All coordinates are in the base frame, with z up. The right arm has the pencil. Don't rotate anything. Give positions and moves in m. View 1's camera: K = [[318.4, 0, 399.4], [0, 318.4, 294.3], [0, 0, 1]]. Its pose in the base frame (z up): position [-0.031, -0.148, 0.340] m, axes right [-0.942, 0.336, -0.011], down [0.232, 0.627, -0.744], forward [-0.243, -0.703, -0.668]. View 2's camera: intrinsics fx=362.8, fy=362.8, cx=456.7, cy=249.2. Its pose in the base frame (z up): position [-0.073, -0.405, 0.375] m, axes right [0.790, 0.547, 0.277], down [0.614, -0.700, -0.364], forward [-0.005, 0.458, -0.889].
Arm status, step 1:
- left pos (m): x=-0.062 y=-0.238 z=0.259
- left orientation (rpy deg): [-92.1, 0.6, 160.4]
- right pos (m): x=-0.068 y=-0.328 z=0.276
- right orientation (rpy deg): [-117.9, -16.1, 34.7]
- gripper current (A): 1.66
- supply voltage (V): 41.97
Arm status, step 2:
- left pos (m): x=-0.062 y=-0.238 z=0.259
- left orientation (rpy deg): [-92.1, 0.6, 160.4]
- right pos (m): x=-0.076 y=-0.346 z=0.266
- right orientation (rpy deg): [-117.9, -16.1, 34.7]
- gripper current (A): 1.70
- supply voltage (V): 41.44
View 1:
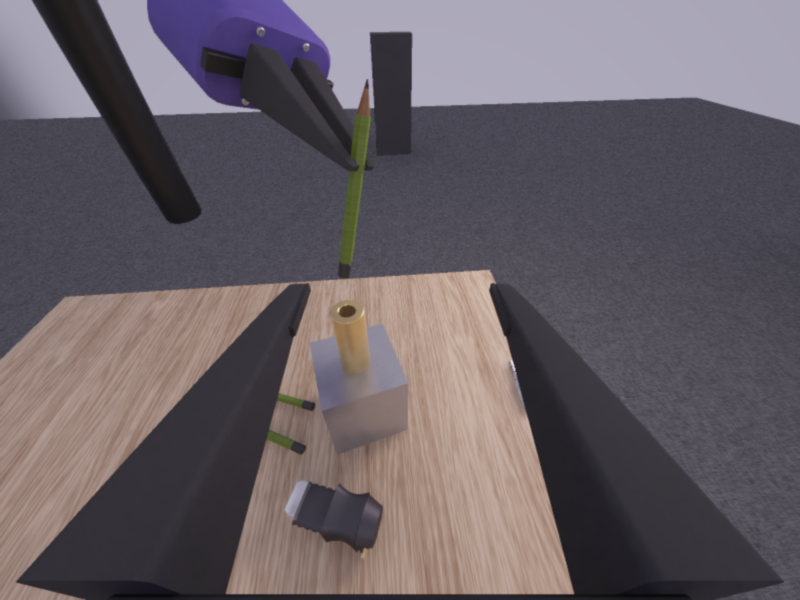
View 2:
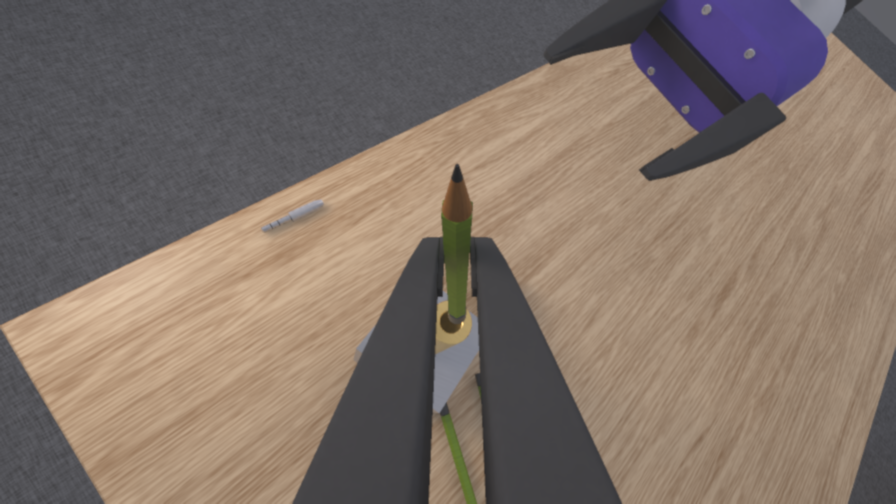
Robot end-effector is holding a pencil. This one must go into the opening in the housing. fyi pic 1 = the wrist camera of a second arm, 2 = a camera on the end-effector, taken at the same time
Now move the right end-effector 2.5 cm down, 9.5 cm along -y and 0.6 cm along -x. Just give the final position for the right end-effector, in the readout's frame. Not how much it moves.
x=-0.082 y=-0.441 z=0.241
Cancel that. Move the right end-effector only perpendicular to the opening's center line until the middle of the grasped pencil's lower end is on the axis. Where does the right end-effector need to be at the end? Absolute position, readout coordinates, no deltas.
x=-0.073 y=-0.341 z=0.266
